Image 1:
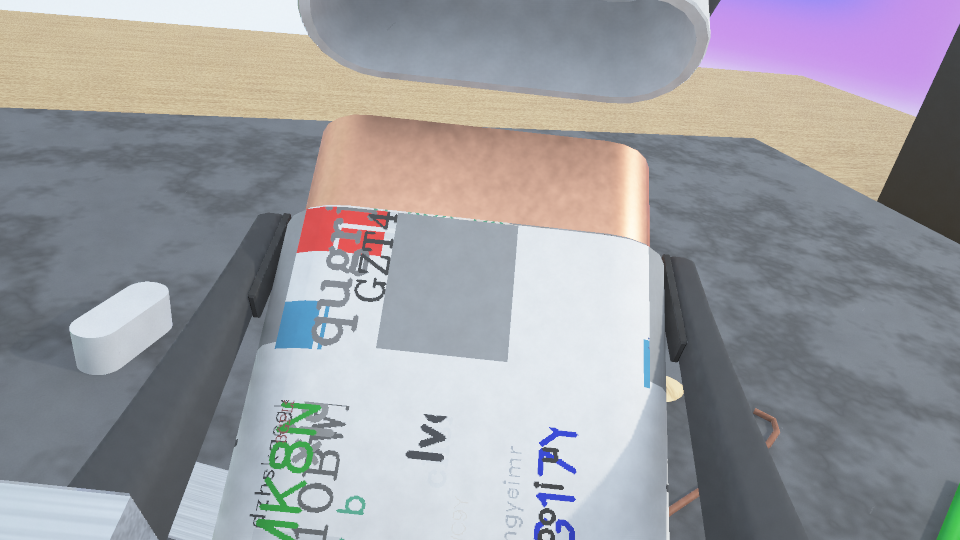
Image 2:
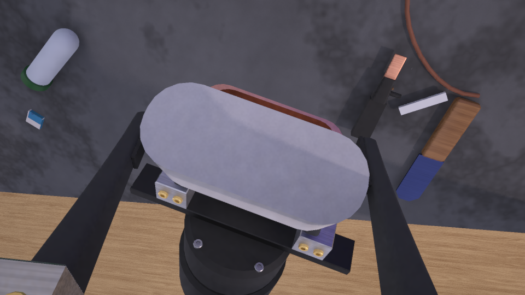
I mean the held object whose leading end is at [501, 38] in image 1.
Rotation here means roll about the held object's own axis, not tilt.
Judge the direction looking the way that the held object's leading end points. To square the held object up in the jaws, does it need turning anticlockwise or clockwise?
anticlockwise

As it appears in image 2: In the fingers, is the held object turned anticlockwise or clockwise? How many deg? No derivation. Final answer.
14.0° clockwise

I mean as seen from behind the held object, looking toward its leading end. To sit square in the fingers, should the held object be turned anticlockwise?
yes

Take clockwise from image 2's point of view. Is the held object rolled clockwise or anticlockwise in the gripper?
clockwise
